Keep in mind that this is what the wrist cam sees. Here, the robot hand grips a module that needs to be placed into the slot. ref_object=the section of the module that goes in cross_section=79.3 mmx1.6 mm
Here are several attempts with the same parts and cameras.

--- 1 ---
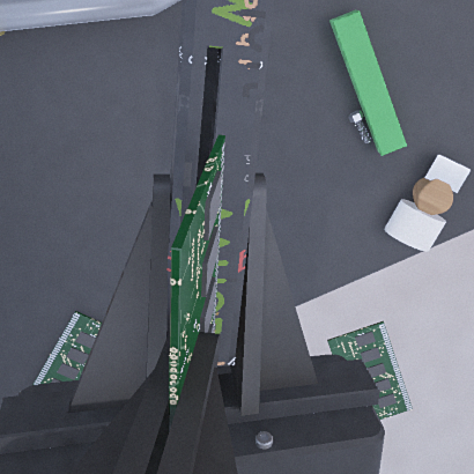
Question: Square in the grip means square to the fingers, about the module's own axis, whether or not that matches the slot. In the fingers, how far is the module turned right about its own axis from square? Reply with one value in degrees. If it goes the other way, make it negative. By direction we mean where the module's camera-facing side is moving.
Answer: 0.0

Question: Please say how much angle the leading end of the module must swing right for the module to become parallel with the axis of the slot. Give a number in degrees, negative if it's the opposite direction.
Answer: -17.7
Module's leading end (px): [214, 275]

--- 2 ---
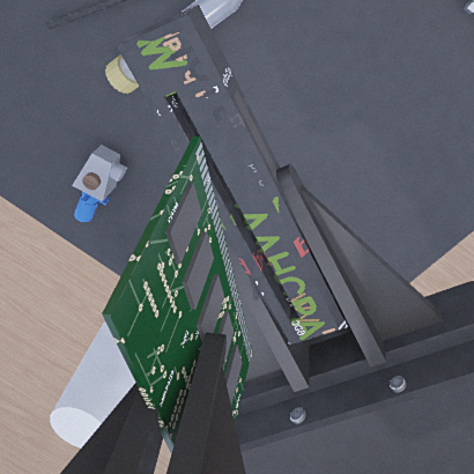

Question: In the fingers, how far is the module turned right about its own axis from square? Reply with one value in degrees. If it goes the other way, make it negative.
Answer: -10.4

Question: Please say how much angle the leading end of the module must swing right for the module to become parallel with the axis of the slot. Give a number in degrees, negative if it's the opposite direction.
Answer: -5.0
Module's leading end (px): [227, 261]

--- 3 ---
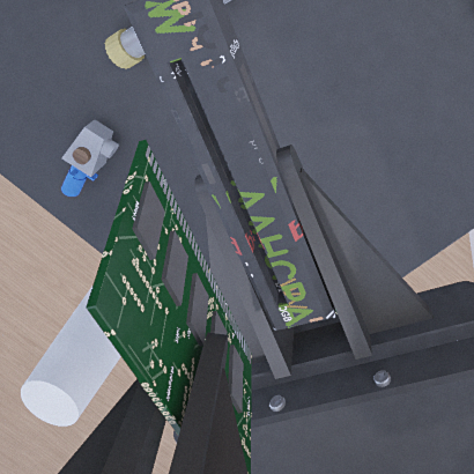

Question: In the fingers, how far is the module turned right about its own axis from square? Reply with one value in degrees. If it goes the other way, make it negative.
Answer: -19.1

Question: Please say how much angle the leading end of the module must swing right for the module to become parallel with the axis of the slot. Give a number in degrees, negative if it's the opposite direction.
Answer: 8.5
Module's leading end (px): [204, 263]

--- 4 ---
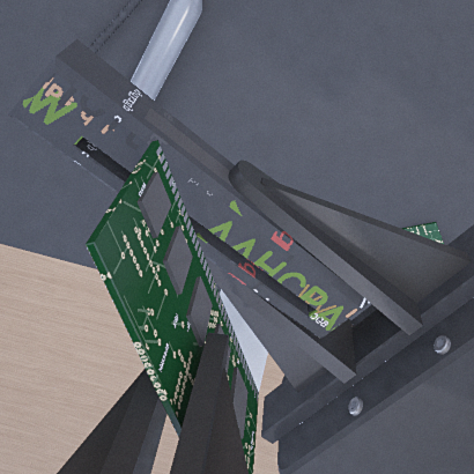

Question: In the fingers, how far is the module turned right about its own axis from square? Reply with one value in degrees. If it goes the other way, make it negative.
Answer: -21.7

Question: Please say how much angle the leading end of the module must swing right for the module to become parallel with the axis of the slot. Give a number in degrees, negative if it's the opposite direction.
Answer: -1.4
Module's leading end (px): [210, 278]

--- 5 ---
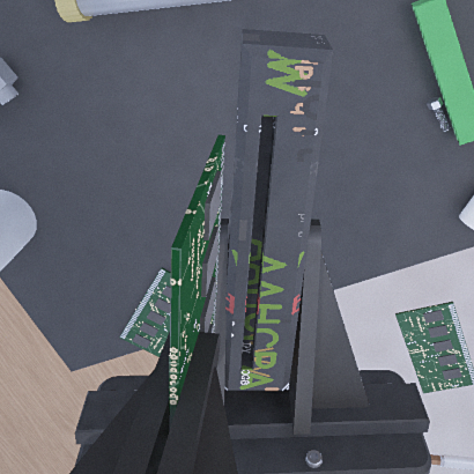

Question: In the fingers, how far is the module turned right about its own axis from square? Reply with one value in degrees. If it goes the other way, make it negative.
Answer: 0.0

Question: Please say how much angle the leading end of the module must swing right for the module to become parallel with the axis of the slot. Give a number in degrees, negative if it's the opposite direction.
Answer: -7.6
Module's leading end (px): [214, 275]

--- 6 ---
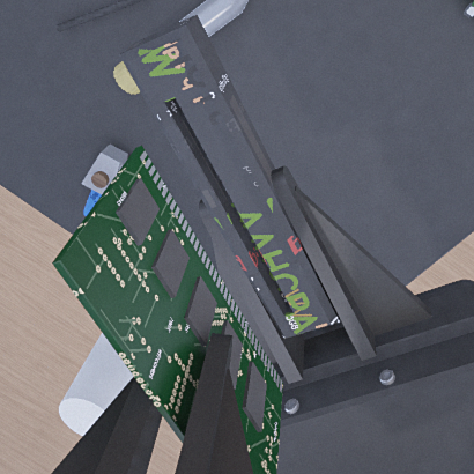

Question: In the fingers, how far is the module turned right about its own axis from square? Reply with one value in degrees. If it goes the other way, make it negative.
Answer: -29.5

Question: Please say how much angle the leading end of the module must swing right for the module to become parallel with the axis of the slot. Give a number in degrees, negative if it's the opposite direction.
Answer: 0.0
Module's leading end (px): [216, 275]

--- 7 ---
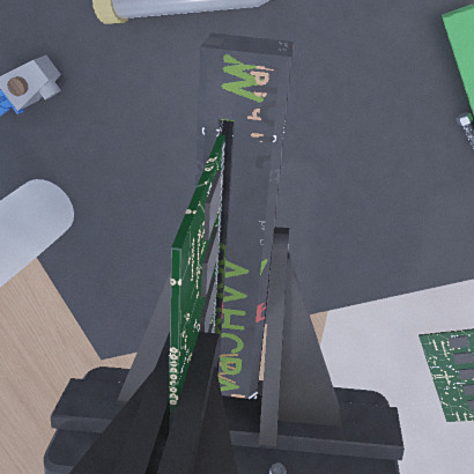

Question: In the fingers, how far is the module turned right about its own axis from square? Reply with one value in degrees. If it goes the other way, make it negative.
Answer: 0.0

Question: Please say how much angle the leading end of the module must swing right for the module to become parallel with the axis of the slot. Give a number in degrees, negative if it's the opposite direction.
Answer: 0.0
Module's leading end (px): [214, 275]
